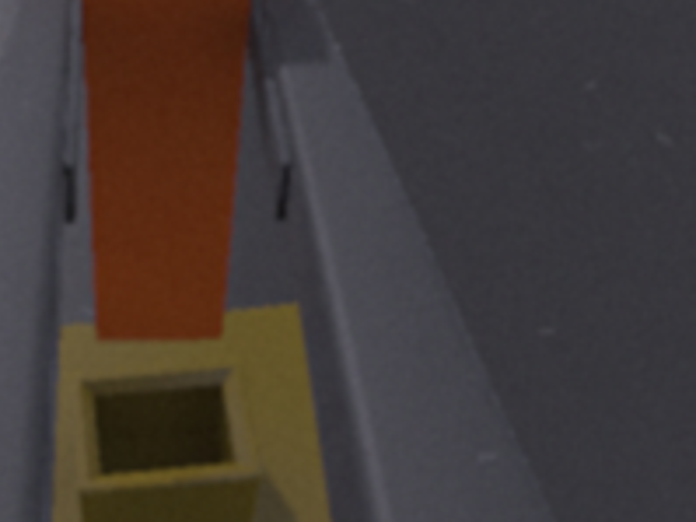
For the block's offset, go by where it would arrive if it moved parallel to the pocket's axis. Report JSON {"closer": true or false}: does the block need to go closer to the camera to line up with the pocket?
{"closer": true}
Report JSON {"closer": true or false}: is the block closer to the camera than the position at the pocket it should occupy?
{"closer": false}
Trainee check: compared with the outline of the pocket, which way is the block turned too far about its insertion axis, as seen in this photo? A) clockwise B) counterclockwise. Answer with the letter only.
A
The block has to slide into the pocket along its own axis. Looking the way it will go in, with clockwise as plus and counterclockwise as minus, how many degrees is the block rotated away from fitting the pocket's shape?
+5.2°
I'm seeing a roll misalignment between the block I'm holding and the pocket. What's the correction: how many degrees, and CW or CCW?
5.2° CCW
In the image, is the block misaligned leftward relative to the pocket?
Yes
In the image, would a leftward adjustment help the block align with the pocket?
No
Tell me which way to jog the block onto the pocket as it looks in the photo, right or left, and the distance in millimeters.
Right, 1.2 millimeters
